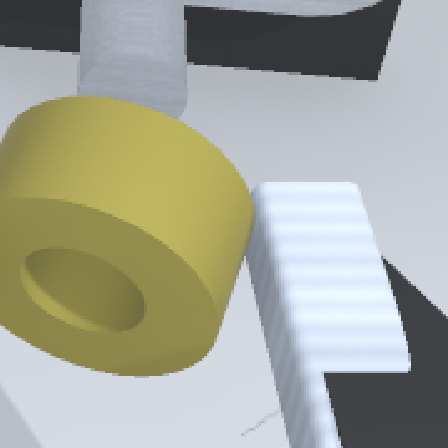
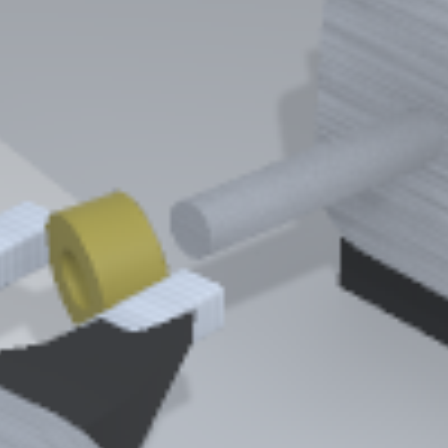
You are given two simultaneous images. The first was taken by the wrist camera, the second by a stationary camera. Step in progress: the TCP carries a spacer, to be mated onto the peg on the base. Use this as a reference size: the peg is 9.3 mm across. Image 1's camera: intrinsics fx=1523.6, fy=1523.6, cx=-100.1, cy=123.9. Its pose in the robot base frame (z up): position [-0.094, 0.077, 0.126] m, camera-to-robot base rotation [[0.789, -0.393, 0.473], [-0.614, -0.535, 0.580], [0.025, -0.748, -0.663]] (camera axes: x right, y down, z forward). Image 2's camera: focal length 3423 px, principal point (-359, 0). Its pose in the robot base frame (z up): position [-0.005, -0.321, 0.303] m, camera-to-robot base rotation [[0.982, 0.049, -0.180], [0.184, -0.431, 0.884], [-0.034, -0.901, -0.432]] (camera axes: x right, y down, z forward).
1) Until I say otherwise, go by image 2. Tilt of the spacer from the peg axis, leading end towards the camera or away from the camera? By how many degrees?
18 deg towards
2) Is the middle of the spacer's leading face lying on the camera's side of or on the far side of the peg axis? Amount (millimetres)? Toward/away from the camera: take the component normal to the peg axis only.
1 mm to the far side
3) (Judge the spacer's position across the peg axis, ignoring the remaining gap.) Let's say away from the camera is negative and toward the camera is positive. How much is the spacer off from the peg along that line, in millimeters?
-1 mm
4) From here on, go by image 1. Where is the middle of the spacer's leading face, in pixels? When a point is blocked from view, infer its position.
(125, 187)
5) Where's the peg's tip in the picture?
(132, 97)
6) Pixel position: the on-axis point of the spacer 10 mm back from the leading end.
(85, 281)
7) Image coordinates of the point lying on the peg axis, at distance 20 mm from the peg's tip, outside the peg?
(131, 267)
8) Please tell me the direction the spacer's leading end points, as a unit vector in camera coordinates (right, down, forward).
[0.39, -0.71, 0.59]
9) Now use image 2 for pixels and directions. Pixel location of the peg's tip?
(190, 230)
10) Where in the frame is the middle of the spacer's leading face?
(141, 257)
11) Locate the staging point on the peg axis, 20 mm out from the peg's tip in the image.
(91, 270)
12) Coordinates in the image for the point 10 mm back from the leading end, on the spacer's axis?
(81, 278)
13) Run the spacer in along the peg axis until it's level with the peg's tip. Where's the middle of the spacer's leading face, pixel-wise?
(188, 238)
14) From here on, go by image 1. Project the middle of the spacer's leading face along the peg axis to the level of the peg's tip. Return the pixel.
(126, 110)
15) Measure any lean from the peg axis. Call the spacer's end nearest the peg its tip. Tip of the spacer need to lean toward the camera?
No
